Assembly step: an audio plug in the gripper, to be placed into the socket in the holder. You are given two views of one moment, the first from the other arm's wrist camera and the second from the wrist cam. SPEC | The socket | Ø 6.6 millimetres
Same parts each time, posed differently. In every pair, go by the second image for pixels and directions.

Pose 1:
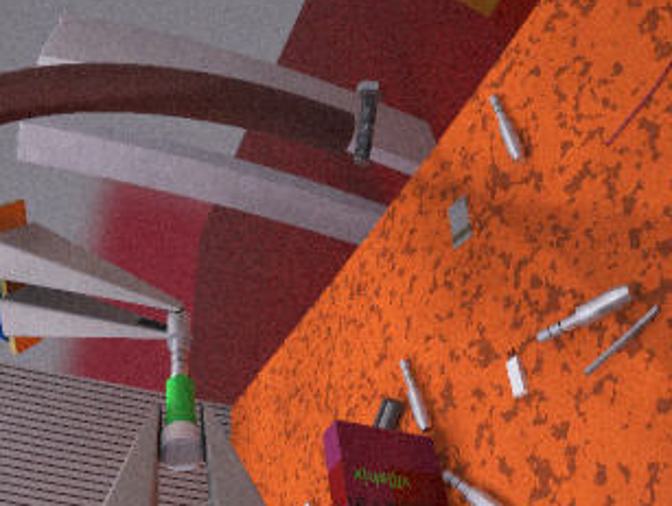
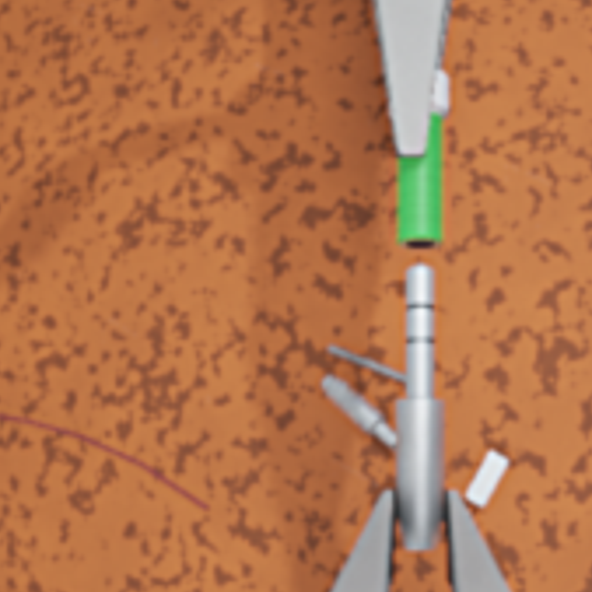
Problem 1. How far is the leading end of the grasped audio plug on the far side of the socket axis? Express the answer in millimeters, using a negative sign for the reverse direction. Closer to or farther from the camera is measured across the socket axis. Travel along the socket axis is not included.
0.0
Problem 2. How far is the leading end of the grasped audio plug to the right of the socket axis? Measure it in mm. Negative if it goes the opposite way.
0.0
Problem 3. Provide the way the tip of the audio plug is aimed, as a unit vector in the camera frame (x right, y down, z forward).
[0.00, -0.99, 0.11]

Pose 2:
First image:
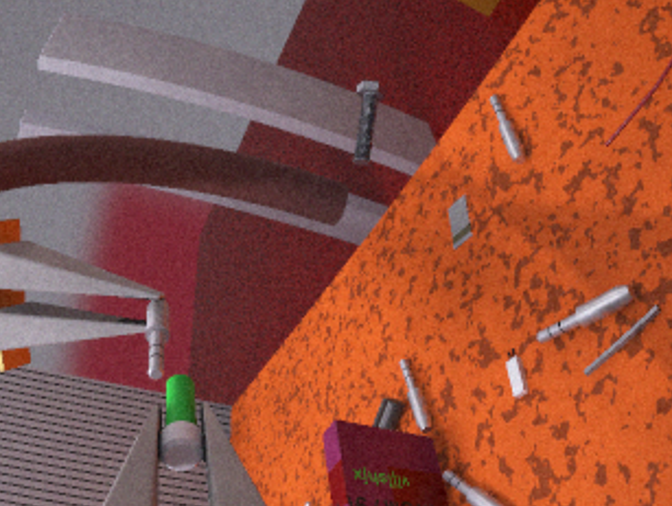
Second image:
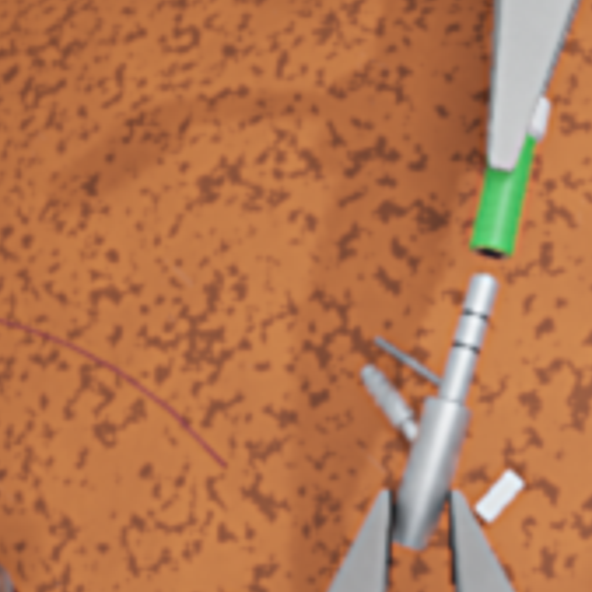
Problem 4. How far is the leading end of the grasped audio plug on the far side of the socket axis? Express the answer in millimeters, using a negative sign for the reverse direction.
-9.3
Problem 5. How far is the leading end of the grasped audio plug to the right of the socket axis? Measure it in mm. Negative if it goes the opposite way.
+0.2
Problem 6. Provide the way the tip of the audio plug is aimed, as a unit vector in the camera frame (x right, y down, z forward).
[0.28, -0.95, 0.12]

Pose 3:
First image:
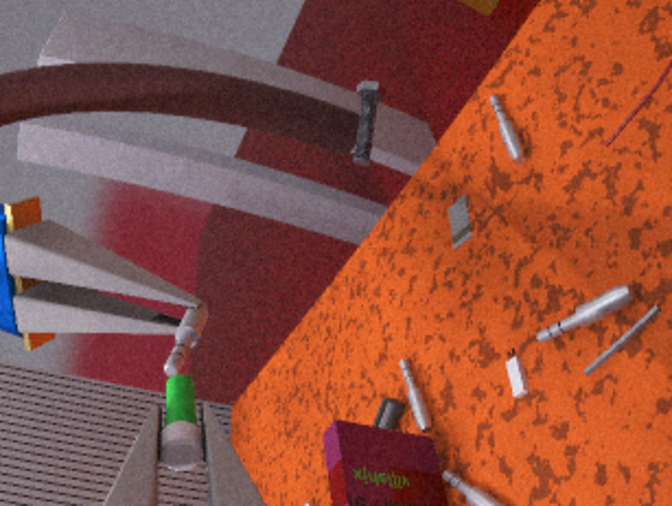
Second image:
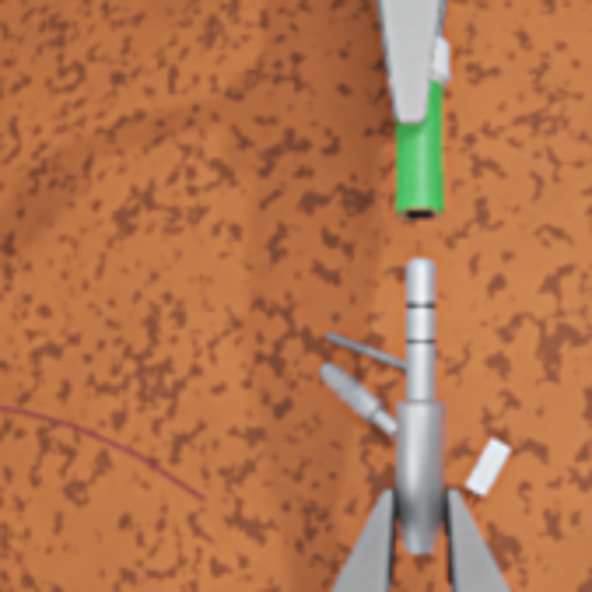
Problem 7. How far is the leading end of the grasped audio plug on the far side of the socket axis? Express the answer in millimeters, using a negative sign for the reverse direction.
-3.4
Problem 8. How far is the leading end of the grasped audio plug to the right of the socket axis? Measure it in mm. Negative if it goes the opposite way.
+0.2
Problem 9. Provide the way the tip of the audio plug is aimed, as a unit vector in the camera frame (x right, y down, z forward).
[0.00, -0.99, -0.12]

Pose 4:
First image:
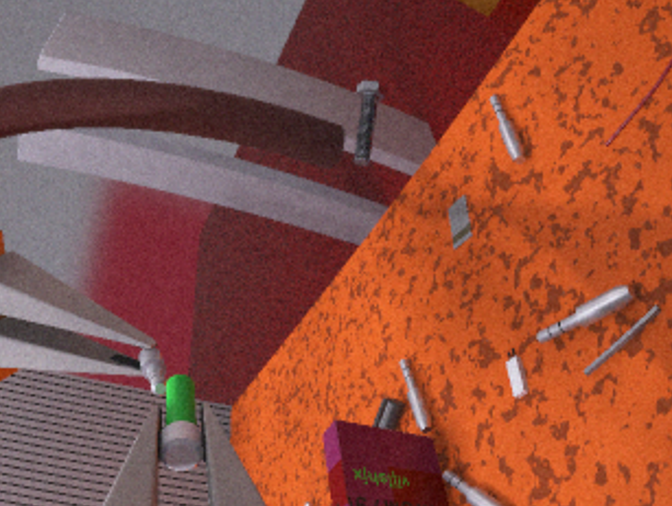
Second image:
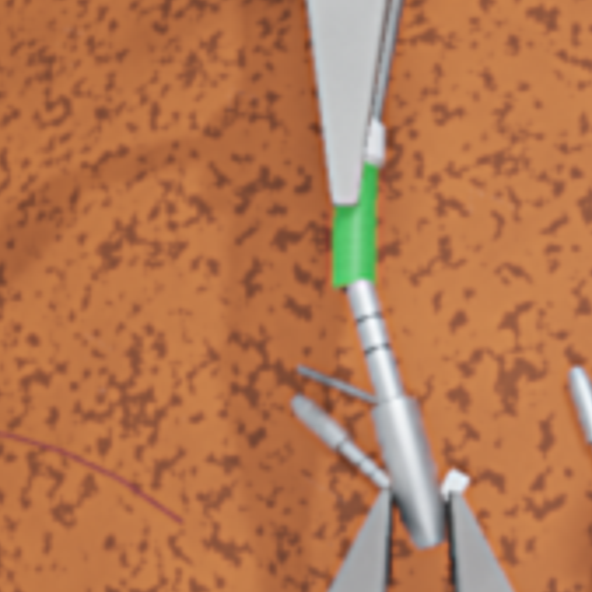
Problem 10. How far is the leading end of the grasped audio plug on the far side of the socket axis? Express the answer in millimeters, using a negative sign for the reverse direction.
-7.7
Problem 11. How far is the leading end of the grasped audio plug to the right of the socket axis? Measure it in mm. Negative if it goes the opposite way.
+1.1
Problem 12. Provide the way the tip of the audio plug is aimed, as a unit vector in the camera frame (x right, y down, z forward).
[-0.27, -0.94, 0.22]

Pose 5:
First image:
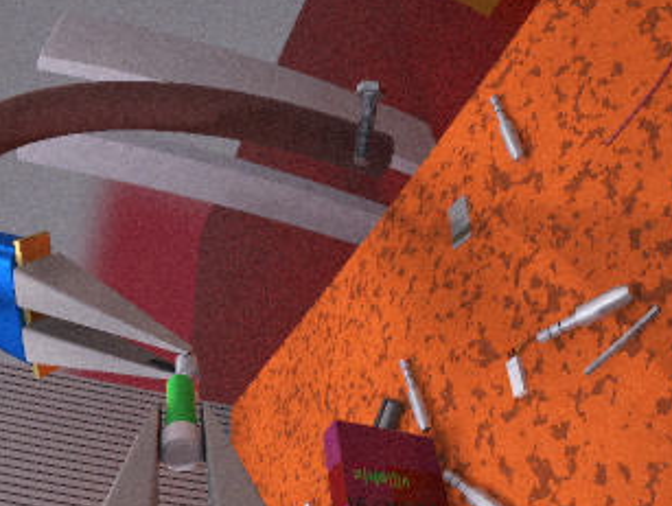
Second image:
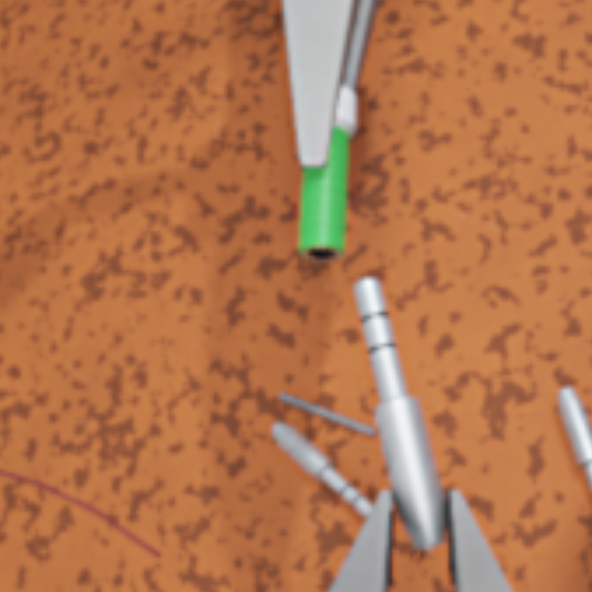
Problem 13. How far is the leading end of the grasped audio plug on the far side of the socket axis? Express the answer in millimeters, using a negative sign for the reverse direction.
+3.5
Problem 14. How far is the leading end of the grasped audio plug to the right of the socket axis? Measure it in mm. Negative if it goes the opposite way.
+10.1
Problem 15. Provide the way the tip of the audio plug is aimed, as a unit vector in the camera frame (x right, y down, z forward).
[-0.24, -0.95, 0.22]
